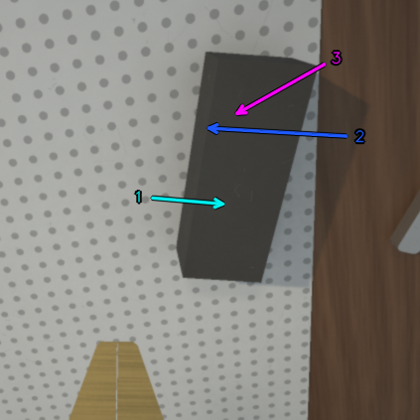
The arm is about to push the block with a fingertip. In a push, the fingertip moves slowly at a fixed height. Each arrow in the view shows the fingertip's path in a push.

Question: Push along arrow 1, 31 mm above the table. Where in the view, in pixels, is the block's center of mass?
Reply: (234, 172)

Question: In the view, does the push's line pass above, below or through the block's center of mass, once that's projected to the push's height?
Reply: Below it

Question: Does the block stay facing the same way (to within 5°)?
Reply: No
